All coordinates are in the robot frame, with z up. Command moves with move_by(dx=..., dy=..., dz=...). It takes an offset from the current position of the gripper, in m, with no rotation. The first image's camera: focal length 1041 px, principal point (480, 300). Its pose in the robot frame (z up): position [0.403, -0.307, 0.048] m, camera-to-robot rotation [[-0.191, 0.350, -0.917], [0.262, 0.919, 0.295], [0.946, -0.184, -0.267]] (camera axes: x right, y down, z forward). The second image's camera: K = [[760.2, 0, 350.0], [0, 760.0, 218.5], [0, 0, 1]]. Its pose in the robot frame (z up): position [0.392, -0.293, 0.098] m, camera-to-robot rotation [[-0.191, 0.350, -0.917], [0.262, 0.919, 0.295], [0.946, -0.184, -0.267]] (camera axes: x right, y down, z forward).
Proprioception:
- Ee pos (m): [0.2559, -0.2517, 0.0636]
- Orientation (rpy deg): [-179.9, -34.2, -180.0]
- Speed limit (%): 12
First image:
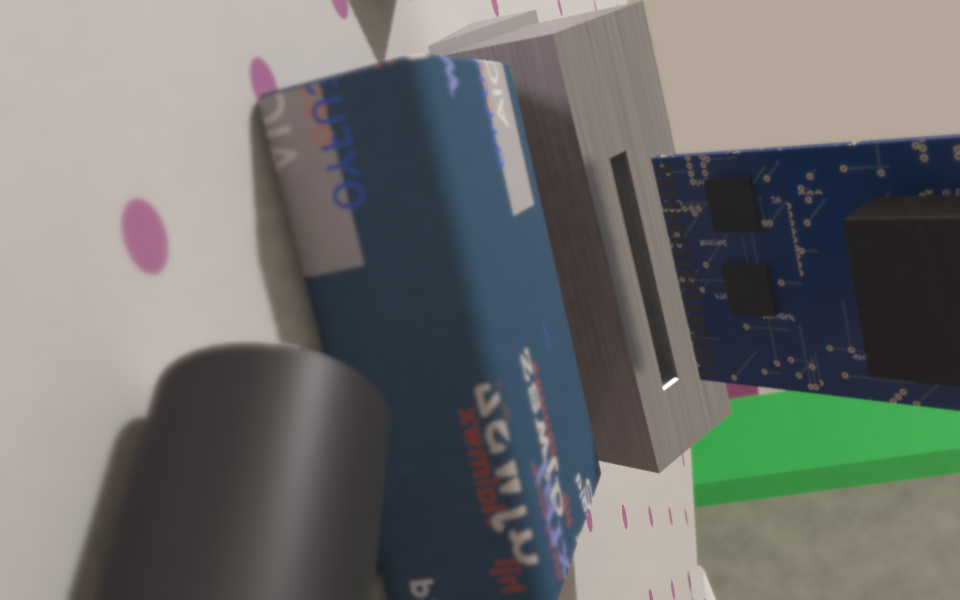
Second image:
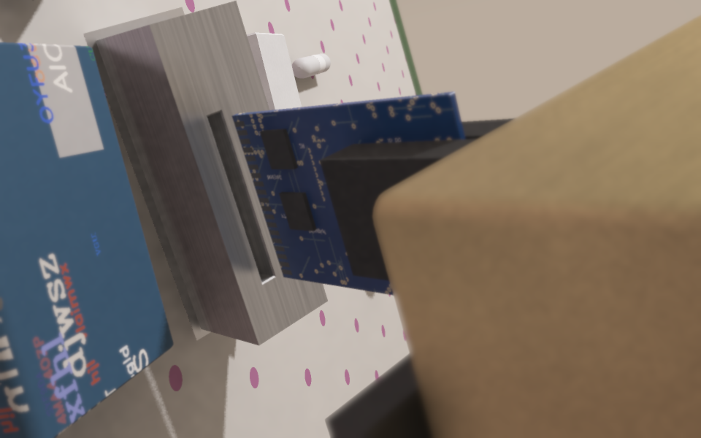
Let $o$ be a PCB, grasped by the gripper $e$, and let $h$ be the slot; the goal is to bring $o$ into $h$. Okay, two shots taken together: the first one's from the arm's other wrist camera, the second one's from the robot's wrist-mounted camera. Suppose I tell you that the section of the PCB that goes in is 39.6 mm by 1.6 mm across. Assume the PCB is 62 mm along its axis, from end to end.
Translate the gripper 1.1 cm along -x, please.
move_by(dx=-0.0110, dy=0.0000, dz=0.0000)
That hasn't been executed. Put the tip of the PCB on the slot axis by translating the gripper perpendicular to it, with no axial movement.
move_by(dx=0.0006, dy=0.0003, dz=-0.0004)
